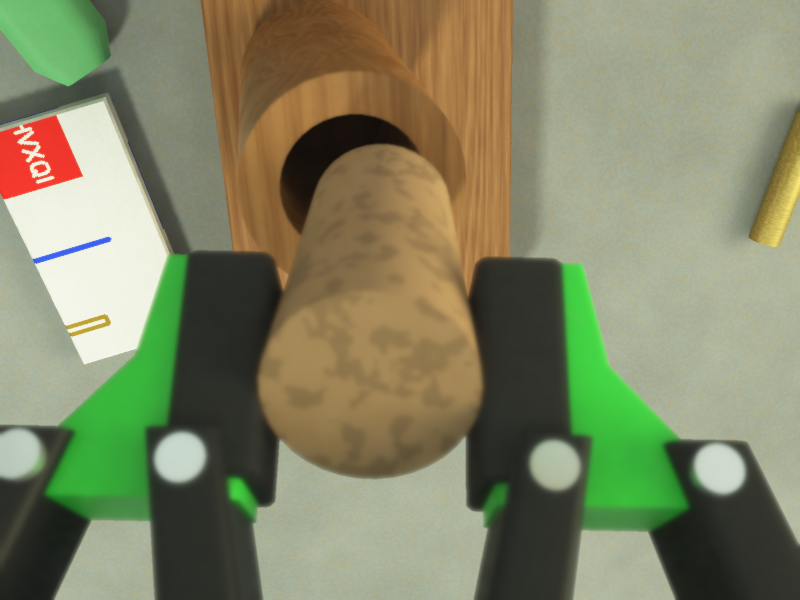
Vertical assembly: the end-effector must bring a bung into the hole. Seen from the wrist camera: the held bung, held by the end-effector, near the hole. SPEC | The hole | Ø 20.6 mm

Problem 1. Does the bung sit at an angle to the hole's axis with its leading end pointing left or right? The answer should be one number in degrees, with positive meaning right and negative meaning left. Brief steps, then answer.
Leading end at (381, 210)
30 mm back along its center line: (375, 314)
If it were straight, that would be at (417, 303)
The difference has a component of 44.1 px left
At about 9.13 px/mm, that's 44.1 / 9.13 = 4.8 mm
Its rear end leans asin(4.8 / 30) = 9° that way, so its leading end points right
Answer: 9

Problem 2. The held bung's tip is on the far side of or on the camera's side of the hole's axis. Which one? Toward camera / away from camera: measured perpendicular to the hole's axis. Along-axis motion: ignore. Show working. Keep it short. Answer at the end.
Leading end at (381, 210), hole at (353, 186)
Gap along the axis ≈ 2.9 mm
Pushed straight in, it lands at (379, 203)
Its miss has a component of 23.9 px away from the camera
Scale that way ≈ 6.74 px/mm
Offset = 23.9 / 6.74 = 3.5 mm
Answer: Far side
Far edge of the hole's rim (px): (377, 250)
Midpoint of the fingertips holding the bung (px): (376, 286)
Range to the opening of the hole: 13.0 cm
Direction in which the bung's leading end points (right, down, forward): [0.01, -0.47, 0.88]
